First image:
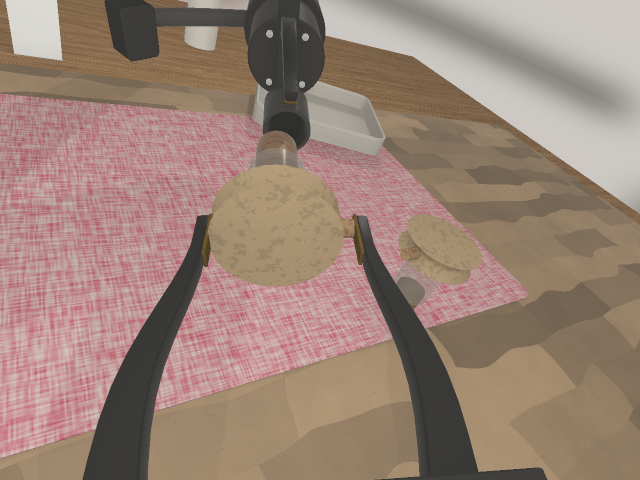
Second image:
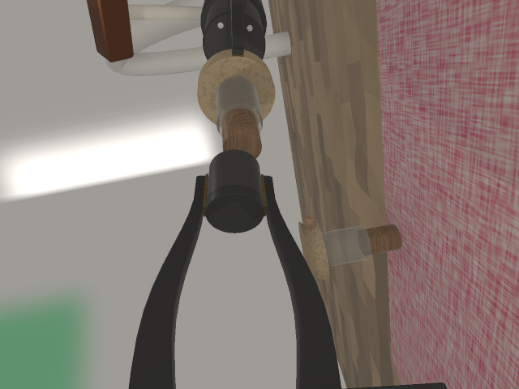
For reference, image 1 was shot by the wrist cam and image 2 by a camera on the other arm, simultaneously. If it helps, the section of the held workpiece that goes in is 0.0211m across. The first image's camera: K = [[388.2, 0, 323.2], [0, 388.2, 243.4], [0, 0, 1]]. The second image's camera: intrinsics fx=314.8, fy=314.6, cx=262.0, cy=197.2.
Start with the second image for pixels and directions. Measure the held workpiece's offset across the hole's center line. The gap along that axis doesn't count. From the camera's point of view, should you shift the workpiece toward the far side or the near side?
The far side

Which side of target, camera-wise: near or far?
Near.

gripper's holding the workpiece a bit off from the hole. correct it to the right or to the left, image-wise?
to the left

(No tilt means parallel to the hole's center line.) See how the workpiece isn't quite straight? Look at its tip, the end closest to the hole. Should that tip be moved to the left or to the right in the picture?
Left
